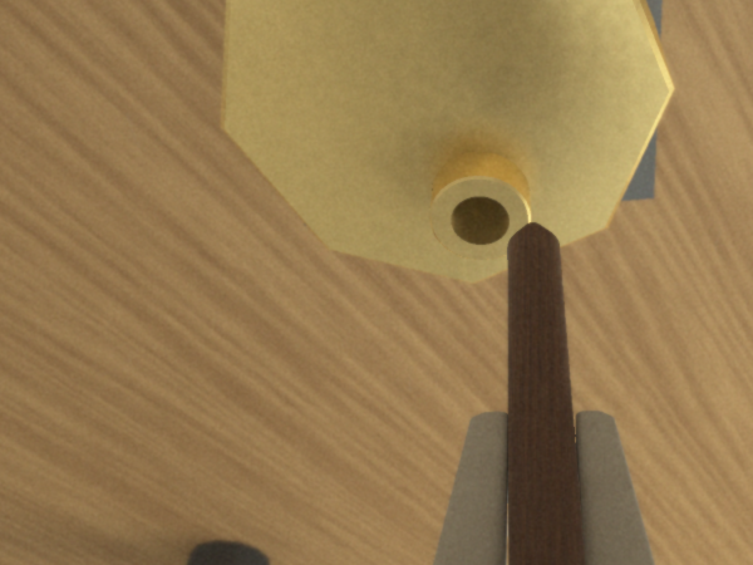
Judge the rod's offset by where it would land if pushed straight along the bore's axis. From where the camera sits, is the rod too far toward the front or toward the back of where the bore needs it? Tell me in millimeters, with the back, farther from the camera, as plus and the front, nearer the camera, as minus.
-7.2 mm

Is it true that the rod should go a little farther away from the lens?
Yes

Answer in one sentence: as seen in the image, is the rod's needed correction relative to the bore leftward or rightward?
Its needed correction is leftward.

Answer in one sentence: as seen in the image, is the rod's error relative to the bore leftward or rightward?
Its error is rightward.
